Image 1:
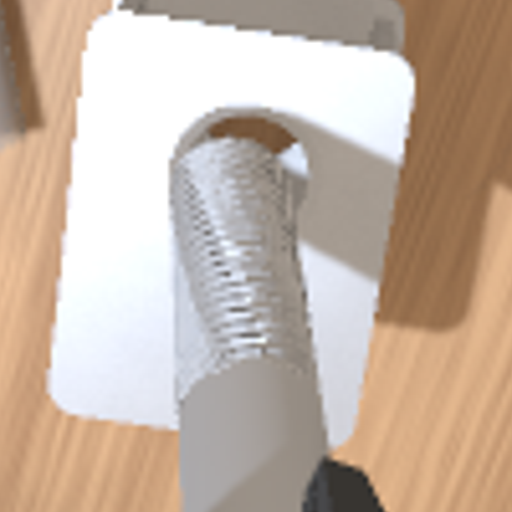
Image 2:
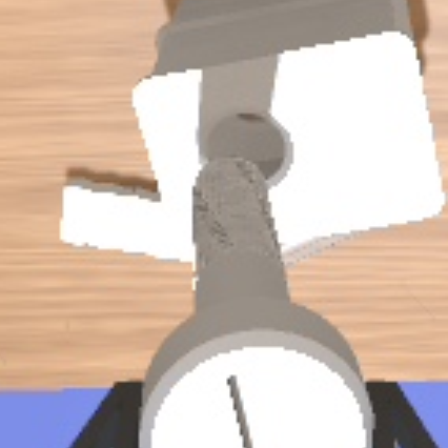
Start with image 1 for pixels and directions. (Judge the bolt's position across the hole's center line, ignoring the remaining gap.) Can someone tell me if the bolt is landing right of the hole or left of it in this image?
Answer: It's landing left of it.

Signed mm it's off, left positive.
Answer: 2 mm

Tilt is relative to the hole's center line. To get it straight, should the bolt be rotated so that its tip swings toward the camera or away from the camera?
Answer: Away from the camera

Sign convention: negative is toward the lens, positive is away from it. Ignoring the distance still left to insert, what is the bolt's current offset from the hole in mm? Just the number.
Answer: -3

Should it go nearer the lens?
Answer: No

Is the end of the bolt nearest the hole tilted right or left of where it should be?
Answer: left

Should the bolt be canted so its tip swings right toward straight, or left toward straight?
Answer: Right
